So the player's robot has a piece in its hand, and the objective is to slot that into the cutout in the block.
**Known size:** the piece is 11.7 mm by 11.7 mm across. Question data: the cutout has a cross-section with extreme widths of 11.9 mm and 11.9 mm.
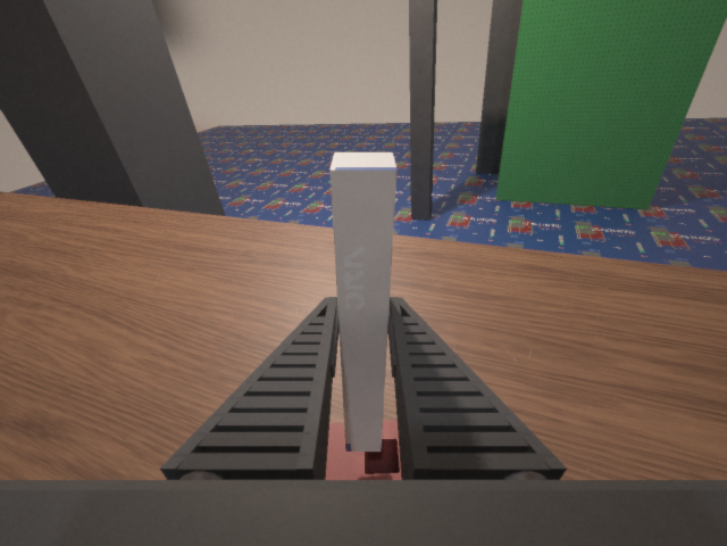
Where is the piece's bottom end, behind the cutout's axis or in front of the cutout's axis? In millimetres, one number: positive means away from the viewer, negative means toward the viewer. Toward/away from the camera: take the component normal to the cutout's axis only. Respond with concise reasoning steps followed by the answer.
Leading end at (363, 434), cutout at (381, 455)
Gap along the axis ≈ 11.1 mm
Pushed straight in, it lands at (366, 451)
Its miss has a component of 6.4 px away from the viewer
Scale that way ≈ 2.83 px/mm
Offset = 6.4 / 2.83 = 2.3 mm
Final answer: 2.3
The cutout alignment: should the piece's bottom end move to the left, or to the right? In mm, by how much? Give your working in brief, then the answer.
Leading end at (363, 434), cutout at (381, 455)
Gap along the axis ≈ 11.1 mm
Pushed straight in, it lands at (366, 451)
Its miss has a component of 14.6 px to the left
Scale that way ≈ 2.82 px/mm
Offset = 14.6 / 2.82 = 5.2 mm
Final answer: 5.2 mm right
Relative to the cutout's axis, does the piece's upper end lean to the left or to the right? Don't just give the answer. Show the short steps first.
Leading end at (363, 434)
50 mm back along its center line: (363, 325)
If it were straight, that would be at (346, 326)
The difference has a component of 17.2 px to the right
At about 3.91 px/mm, that's 17.2 / 3.91 = 4.4 mm
Its upper end leans asin(4.4 / 50) = 5° that way, so its leading end points to the left
Final answer: right
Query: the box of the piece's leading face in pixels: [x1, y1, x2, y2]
[345, 418, 381, 451]
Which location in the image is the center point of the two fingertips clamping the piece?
(363, 303)
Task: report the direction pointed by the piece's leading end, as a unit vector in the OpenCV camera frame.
[0.00, 0.83, 0.56]
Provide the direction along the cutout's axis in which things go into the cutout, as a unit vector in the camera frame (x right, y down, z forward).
[0.09, 0.82, 0.56]
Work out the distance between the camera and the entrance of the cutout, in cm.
13.5 cm
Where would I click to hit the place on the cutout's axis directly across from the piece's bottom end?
(379, 438)
